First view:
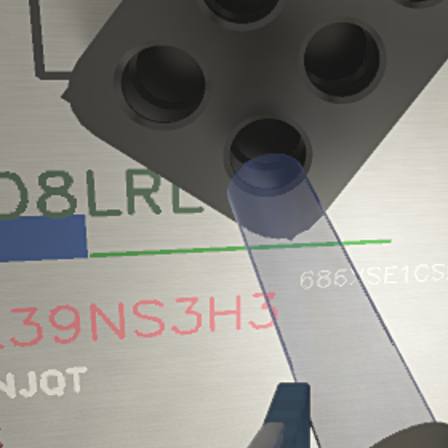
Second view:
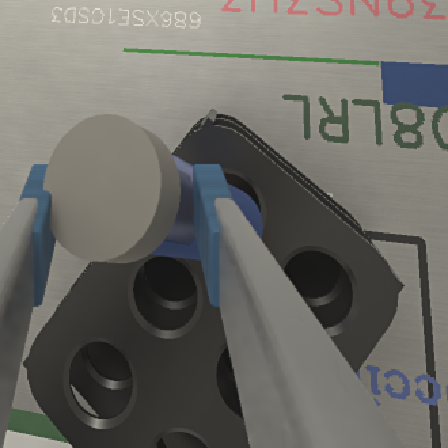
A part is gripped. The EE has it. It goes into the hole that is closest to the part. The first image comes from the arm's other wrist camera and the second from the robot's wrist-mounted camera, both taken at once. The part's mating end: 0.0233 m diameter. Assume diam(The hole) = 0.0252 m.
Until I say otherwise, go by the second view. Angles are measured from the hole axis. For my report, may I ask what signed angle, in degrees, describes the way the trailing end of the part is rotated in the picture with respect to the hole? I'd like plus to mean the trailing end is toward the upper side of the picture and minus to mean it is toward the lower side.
+19°

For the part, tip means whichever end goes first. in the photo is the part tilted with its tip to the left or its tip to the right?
right

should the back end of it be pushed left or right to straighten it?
right

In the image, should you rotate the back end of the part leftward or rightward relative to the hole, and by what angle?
Rightward, 14°

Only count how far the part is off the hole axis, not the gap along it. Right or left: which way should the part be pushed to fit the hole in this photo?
It should be pushed to the left.

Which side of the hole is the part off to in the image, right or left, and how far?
Right, 1 mm
